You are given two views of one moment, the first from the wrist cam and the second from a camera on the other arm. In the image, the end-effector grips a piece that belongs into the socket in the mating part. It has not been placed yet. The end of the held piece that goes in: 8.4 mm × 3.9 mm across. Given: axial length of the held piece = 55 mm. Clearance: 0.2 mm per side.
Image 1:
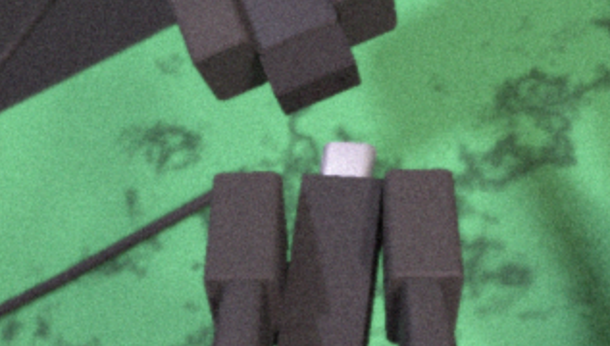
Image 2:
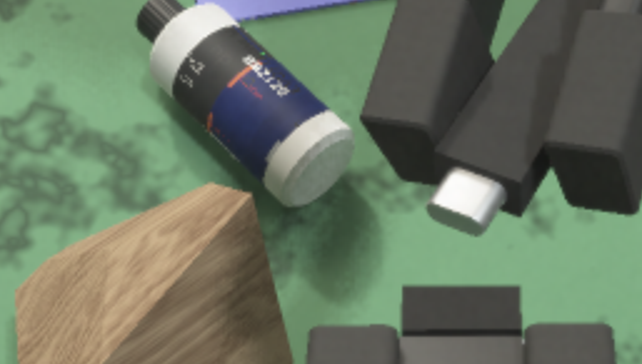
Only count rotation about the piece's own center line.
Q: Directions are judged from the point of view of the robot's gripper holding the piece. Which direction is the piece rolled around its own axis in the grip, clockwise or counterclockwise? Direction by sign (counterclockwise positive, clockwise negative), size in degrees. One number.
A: 7.4
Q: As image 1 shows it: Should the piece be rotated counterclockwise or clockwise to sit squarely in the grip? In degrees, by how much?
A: clockwise, 7.4°
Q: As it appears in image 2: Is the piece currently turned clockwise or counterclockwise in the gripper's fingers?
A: clockwise
